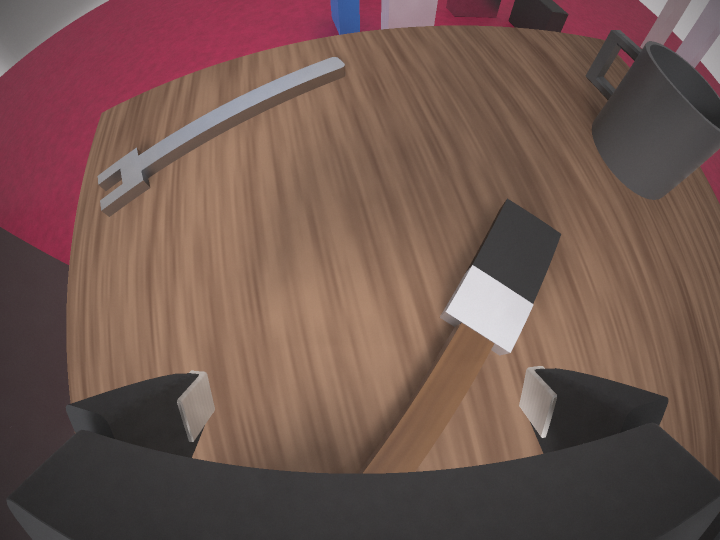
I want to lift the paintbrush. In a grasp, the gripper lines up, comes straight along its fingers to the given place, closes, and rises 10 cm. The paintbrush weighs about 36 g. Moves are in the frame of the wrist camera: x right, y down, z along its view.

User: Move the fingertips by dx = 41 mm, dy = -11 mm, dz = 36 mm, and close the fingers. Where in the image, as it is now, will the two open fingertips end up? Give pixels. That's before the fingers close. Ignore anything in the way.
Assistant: (333, 344) and (562, 332)

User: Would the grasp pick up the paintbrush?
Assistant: No.

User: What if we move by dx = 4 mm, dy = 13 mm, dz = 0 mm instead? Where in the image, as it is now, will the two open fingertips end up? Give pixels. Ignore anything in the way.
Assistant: (225, 425) and (527, 418)

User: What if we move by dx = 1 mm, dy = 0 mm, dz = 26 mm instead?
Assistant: (239, 371) and (497, 367)

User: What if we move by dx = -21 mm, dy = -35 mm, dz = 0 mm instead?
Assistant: (156, 293) and (472, 290)
